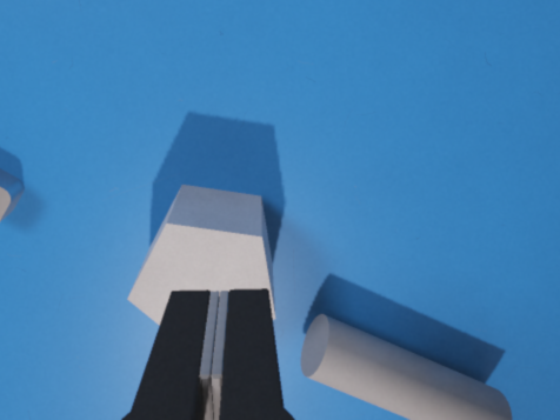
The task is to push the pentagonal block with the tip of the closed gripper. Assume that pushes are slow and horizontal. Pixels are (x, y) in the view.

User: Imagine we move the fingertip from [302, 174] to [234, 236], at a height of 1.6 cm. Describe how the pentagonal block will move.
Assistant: It slides along with almost no turn.
